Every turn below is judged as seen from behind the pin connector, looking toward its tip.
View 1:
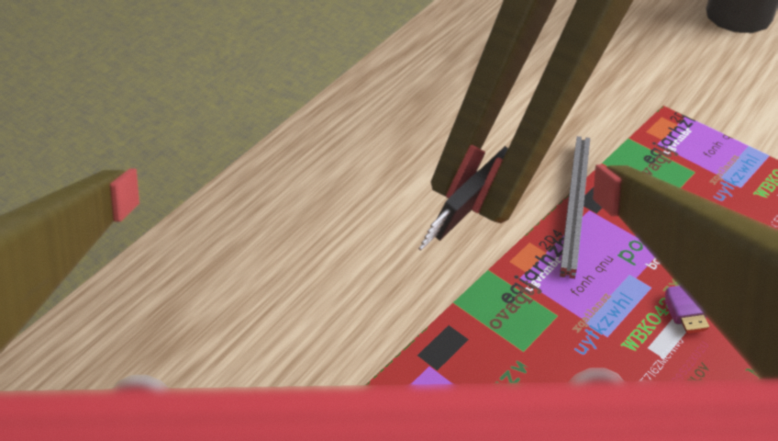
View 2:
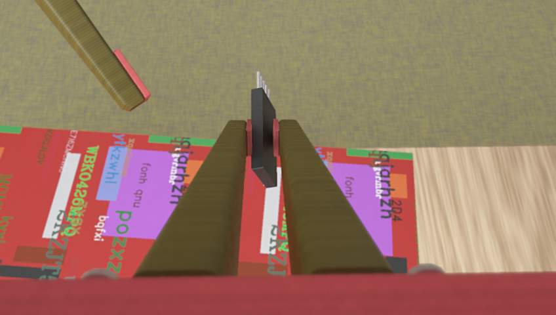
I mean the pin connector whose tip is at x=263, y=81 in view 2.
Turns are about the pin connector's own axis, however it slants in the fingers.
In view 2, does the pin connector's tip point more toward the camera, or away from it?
Away

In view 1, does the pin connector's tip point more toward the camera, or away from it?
Toward

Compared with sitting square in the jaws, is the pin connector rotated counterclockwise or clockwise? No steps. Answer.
Counterclockwise

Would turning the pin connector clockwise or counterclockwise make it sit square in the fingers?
Clockwise
